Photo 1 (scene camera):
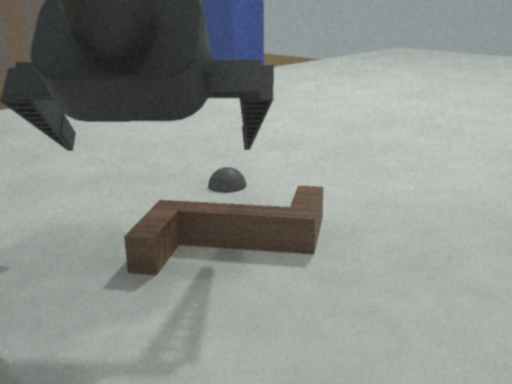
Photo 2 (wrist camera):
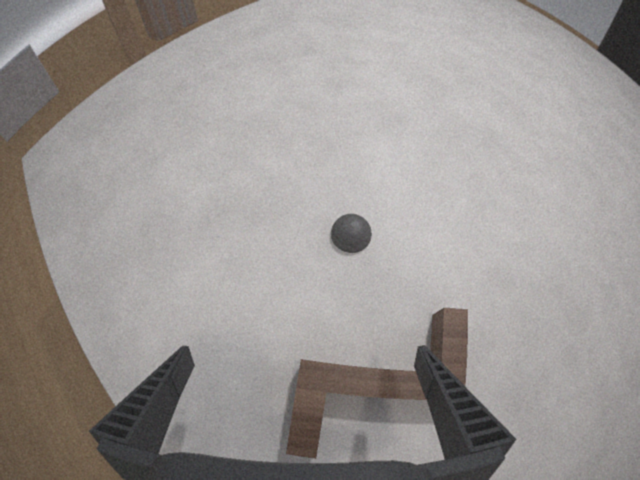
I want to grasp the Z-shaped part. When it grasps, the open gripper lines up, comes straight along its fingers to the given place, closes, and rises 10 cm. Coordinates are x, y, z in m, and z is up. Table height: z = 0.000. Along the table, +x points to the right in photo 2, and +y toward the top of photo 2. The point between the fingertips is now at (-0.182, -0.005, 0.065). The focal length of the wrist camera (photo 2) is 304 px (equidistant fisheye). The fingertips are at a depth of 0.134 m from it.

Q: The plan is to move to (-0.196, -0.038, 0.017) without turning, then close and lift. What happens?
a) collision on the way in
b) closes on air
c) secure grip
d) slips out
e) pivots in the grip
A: c
